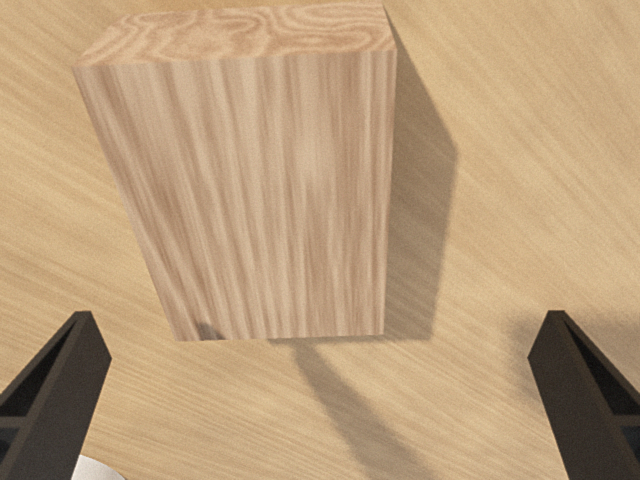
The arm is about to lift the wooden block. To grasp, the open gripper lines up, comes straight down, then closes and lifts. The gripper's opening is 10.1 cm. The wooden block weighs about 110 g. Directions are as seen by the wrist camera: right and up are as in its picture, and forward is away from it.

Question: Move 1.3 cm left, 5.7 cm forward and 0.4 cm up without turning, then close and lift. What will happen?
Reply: It's held firmly, and lifts cleanly.
